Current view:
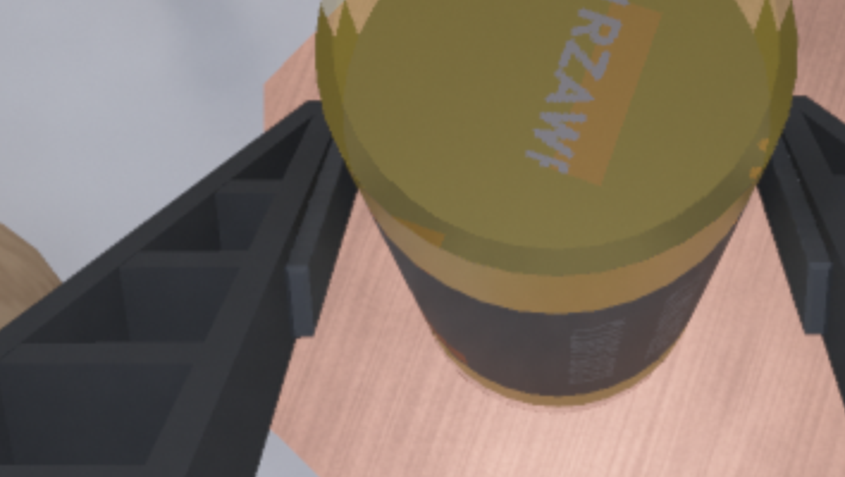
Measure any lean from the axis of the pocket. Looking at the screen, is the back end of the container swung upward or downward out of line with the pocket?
upward
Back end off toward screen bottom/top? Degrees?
Toward screen top, 7°
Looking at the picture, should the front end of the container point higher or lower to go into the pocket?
higher
